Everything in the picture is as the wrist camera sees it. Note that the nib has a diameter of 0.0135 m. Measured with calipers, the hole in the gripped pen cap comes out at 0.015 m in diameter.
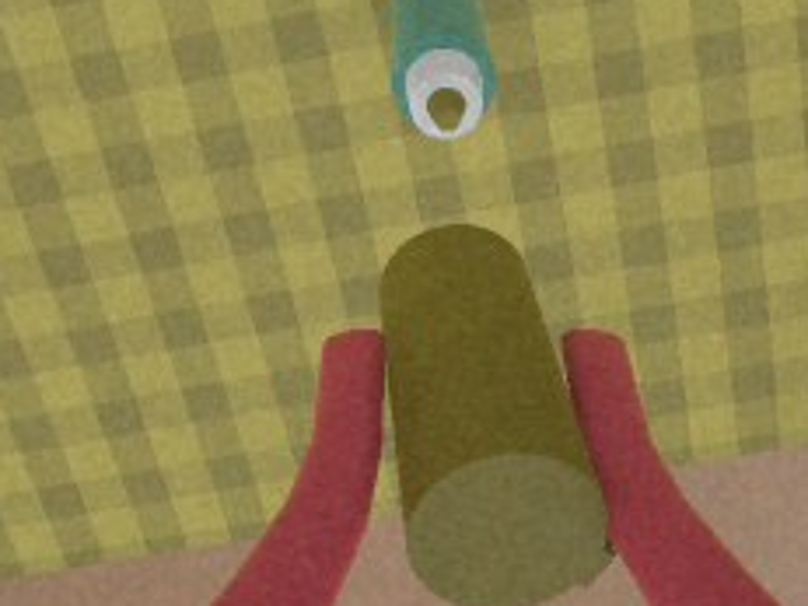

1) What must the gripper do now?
Swing the gripped pen cap's back end 4° to the left, pivoting on its leading end. Move the gripped pen cap 0.001 m to the right and 0.003 m further from the camera. Then push it straight on.
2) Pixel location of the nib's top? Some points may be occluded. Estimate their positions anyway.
[447, 121]
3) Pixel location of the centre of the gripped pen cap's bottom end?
[453, 289]
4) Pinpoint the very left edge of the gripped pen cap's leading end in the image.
[378, 299]
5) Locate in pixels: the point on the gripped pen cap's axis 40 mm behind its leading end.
[506, 530]
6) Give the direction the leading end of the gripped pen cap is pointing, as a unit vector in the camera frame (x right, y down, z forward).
[-0.09, -0.40, 0.91]
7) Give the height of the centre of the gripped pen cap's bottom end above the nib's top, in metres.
0.055 m
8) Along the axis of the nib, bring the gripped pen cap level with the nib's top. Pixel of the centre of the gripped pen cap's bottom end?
[437, 104]
